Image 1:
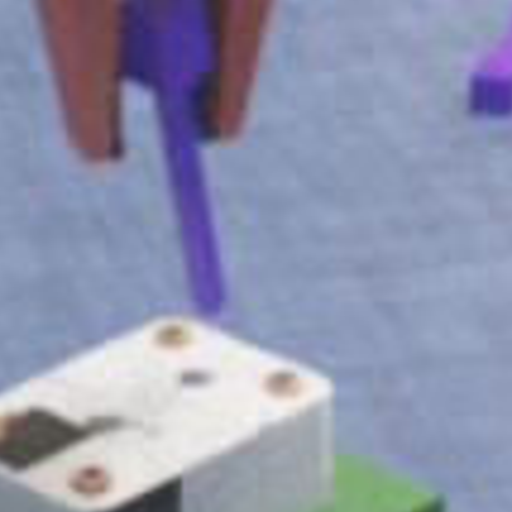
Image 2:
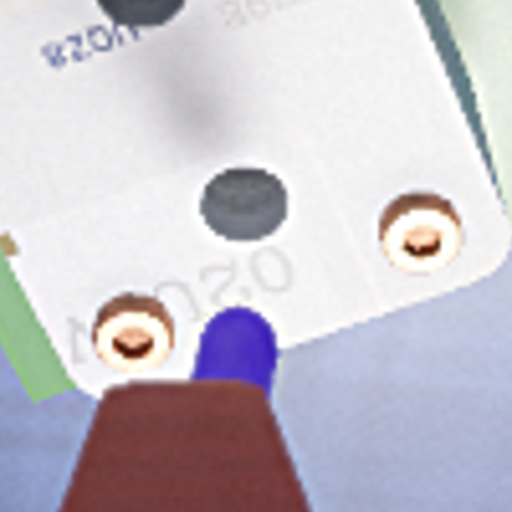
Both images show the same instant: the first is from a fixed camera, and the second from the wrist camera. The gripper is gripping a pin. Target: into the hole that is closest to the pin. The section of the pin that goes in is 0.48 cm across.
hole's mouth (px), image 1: (195, 378)
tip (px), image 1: (211, 313)
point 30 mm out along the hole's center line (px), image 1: (194, 173)
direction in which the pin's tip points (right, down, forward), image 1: [0.12, 0.76, 0.63]
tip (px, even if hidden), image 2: (242, 329)
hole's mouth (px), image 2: (245, 204)
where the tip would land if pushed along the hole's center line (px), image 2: (238, 233)
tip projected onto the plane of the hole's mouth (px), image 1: (212, 376)

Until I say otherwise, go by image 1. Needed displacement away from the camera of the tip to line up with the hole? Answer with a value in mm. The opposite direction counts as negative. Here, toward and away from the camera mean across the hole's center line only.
-0.5

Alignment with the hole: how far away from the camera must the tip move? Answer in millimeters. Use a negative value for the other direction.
-0.5

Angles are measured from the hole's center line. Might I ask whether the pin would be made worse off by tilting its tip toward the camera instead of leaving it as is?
No
